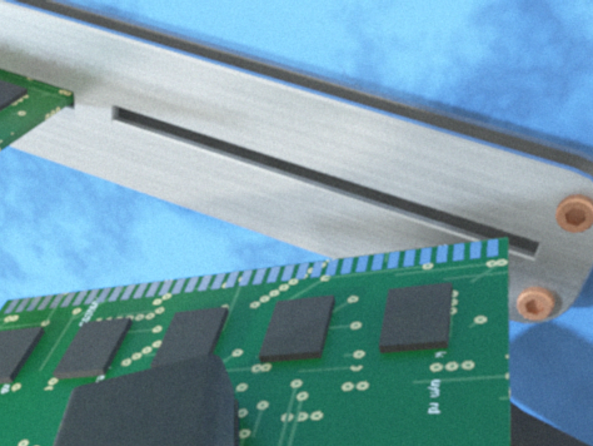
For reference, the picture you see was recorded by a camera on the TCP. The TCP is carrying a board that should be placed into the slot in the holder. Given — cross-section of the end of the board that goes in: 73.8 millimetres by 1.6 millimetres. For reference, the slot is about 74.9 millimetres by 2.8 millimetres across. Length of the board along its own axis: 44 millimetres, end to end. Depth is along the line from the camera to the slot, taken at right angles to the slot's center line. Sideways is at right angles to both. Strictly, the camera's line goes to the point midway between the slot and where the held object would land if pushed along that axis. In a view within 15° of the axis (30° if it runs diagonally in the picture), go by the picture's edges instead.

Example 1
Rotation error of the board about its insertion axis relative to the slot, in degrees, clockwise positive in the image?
-24
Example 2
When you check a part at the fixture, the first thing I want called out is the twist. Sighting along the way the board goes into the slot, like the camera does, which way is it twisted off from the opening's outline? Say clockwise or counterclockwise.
counterclockwise
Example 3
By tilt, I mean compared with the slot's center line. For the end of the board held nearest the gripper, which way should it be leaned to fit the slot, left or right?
left
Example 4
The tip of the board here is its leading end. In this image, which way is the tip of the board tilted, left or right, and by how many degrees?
Left, 10 degrees
